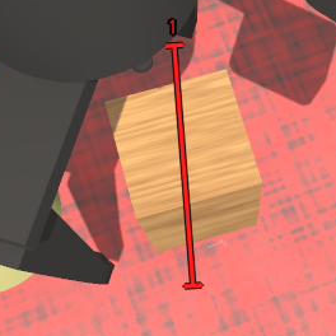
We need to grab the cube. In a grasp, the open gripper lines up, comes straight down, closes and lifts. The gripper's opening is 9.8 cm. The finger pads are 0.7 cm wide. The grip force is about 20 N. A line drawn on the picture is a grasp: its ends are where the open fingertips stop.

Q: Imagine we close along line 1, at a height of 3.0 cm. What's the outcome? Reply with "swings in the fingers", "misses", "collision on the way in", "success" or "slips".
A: success
